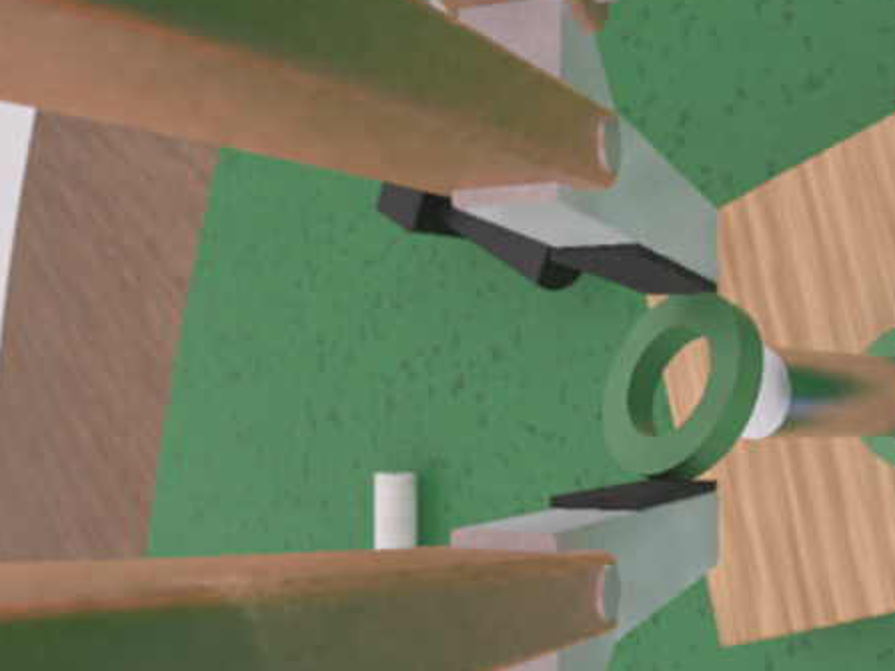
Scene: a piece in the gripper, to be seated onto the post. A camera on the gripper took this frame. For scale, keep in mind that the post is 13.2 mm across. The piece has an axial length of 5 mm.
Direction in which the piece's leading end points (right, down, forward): [0.72, 0.31, 0.62]
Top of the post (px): [753, 392]
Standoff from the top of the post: 16.9 mm
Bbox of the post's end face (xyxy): [718, 345, 790, 438]
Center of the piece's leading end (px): [693, 391]
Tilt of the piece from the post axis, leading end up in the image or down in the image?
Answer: Down
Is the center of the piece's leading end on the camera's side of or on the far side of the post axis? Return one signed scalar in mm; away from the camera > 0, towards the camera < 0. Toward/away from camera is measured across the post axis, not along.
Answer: -4.2
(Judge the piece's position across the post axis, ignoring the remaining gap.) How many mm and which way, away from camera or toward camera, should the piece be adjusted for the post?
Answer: 4.2 mm away from the camera.
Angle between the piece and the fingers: 38°
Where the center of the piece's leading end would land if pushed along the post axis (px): [776, 394]
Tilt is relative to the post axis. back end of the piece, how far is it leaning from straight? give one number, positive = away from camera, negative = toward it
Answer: +6°
